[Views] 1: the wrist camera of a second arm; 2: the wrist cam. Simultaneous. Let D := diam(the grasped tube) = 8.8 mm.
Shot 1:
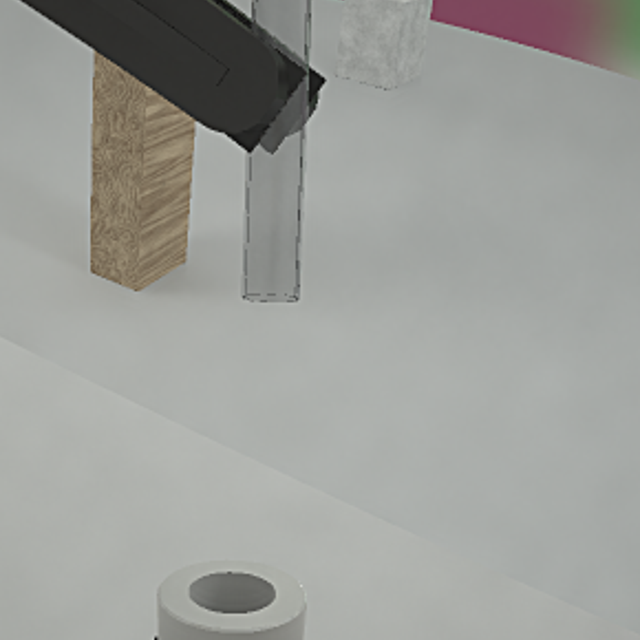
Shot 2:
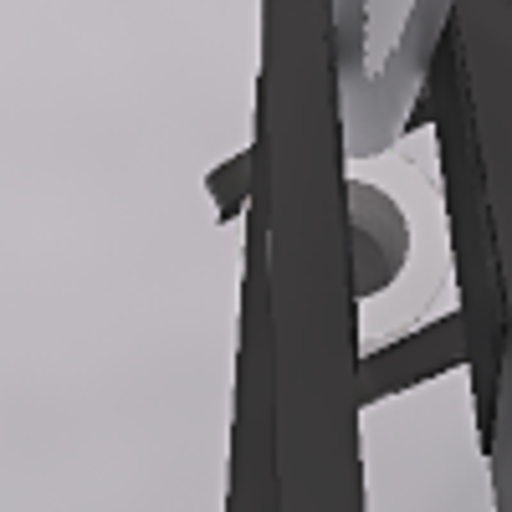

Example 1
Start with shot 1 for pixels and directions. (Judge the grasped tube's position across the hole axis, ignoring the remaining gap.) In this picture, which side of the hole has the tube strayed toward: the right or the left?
It has strayed toward the right.
